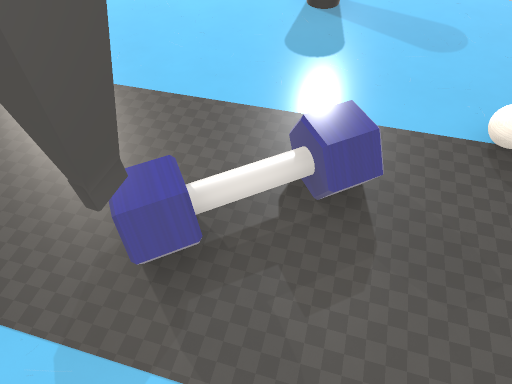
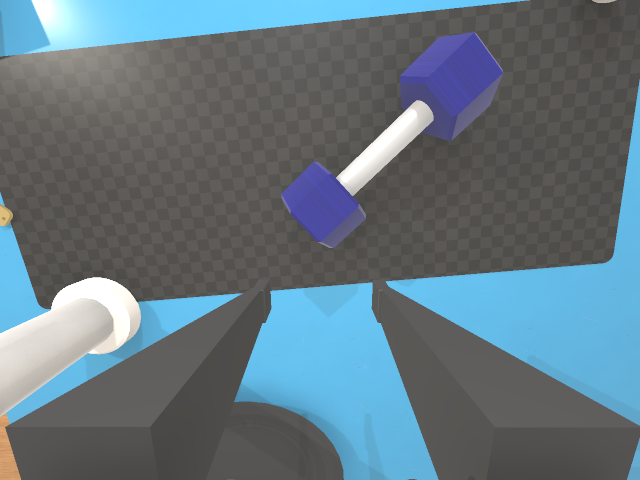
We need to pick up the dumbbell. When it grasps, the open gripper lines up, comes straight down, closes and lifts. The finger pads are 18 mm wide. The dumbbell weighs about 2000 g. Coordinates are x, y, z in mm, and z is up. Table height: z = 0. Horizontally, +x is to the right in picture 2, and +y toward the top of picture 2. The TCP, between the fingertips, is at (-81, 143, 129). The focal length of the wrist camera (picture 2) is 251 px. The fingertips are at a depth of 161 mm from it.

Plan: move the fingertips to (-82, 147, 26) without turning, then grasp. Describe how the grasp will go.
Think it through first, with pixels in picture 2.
Open fingertips: (289, 250) and (351, 250)
Their height above the table: 26 mm
Way in: clear.
The fingers overlap it by 17 mm from their tips.
They only catch its edge, so the first finger pushes it aside.
Answer: A finger catches its edge, and pushes it aside.
